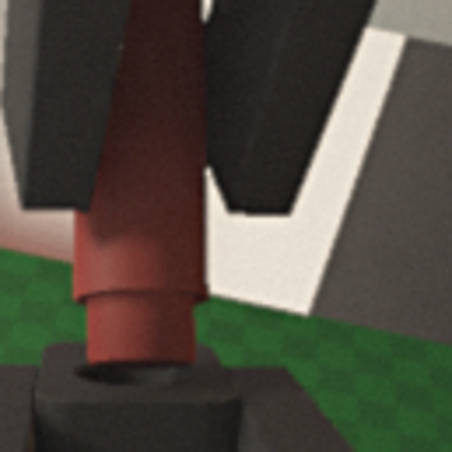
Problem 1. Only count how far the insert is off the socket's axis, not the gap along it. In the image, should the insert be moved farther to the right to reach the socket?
No

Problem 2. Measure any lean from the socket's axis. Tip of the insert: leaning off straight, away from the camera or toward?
Toward

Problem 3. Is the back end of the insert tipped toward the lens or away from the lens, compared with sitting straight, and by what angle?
Away from the lens, 19°

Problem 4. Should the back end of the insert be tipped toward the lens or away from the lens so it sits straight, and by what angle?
Toward the lens, 19°

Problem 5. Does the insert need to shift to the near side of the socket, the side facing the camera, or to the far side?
far
